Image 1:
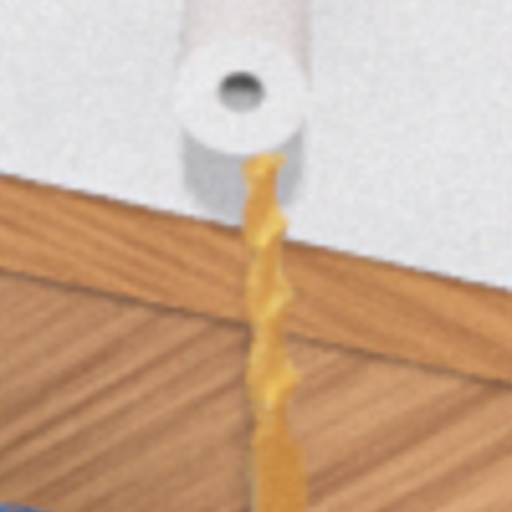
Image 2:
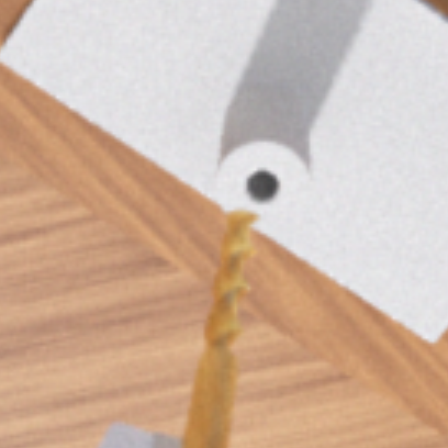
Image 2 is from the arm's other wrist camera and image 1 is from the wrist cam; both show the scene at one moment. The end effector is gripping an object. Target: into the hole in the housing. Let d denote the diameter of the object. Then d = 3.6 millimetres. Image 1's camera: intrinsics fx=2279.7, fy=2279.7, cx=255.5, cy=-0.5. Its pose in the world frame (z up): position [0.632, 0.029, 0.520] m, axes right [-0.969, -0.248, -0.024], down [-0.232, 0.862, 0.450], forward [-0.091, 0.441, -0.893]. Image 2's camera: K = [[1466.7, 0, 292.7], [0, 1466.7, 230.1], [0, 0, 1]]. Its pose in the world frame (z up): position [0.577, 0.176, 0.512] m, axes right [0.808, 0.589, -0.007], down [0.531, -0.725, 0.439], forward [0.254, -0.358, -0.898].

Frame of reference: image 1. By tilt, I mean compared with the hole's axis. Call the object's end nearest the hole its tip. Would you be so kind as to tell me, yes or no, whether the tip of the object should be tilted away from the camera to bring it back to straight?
Yes
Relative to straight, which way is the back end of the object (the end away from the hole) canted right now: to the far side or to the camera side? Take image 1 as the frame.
Far side
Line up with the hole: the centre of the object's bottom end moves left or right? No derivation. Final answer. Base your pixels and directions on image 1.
Left
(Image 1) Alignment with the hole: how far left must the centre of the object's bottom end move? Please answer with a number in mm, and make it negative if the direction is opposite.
2.1
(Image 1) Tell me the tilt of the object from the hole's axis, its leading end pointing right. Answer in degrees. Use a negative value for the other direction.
-3
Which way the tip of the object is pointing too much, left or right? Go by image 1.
It points too much to the left.
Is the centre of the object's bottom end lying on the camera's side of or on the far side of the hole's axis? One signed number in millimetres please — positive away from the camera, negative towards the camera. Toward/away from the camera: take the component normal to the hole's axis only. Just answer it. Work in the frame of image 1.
0.1
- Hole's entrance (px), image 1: (241, 95)
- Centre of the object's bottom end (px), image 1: (264, 162)
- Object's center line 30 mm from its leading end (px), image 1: (275, 412)
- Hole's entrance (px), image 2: (263, 186)
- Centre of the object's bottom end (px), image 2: (243, 216)
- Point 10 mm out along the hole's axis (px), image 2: (260, 224)
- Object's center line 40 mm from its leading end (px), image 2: (213, 398)
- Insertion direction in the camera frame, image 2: [0.01, -0.44, 0.90]
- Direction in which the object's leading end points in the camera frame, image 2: [0.03, -0.39, 0.92]
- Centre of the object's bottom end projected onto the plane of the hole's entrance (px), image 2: (246, 178)
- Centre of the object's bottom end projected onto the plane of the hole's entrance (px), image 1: (266, 98)
